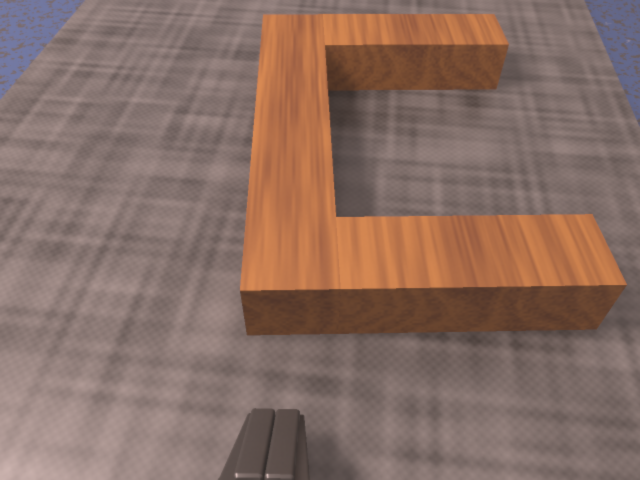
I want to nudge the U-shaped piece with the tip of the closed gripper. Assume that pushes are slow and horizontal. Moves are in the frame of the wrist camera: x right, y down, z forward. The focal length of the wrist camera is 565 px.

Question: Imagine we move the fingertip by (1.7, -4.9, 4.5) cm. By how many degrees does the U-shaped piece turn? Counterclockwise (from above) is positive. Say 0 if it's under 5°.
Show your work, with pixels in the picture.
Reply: The push goes from (275, 439) to (338, 233).
In the picture, it goes mostly up.
The center of mass is at (363, 140). Projected to the push's height, it's at (362, 149).
The push's line passes through the center of mass.
Pushing up, through the center of mass, slides it with almost no turn.
Answer: 0

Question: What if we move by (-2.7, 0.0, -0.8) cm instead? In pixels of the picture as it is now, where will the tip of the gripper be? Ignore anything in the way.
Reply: (151, 451)

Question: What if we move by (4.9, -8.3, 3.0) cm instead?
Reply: (451, 118)
